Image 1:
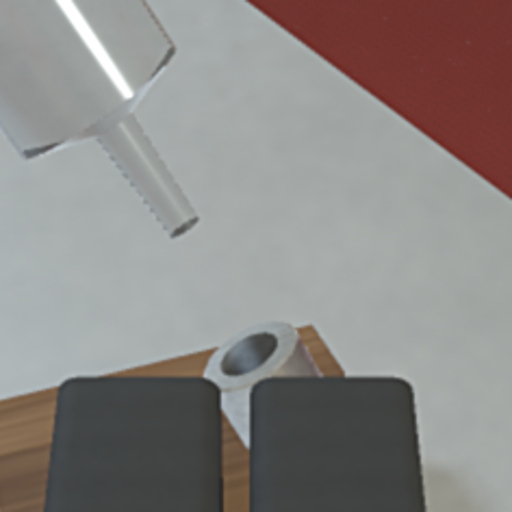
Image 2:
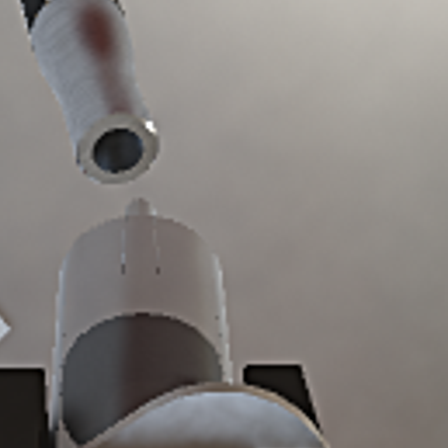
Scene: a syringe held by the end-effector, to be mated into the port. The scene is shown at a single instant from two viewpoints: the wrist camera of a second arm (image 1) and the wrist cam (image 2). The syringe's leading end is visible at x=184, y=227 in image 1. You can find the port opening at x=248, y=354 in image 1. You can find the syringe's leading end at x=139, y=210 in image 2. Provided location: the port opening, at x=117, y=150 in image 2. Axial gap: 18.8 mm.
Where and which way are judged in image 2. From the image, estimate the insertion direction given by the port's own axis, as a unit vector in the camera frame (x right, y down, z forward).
[-0.19, -0.62, 0.76]
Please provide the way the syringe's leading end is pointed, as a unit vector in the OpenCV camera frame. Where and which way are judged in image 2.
[-0.01, -0.60, 0.80]
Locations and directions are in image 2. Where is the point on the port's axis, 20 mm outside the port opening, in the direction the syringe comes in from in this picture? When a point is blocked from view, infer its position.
x=142, y=225
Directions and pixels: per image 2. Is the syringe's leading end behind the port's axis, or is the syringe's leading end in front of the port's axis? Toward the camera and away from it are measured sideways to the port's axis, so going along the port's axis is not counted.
In front
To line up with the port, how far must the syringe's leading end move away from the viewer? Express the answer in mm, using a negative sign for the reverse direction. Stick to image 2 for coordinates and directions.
1.9
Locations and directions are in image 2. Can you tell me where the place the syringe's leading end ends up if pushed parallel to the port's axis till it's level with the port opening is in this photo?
x=116, y=141
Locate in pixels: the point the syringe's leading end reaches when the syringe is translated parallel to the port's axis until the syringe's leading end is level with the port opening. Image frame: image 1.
x=255, y=344
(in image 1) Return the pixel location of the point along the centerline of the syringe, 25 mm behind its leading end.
x=61, y=50
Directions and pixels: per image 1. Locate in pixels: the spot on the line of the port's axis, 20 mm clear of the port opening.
x=172, y=229
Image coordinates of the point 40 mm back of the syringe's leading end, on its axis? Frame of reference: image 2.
x=142, y=389
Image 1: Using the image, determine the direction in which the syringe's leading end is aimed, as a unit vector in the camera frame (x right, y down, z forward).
[0.54, 0.74, 0.39]
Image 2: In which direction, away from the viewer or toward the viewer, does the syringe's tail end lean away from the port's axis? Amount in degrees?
Toward, 5.5°
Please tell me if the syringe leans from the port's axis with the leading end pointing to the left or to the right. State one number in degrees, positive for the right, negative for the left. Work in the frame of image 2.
9.4
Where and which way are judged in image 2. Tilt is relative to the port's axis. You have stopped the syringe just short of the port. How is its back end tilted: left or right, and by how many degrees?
Left, 9.4°
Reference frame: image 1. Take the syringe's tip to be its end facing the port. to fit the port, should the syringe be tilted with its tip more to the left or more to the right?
left
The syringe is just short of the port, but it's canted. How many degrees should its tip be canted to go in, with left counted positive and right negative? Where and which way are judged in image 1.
+3.2°
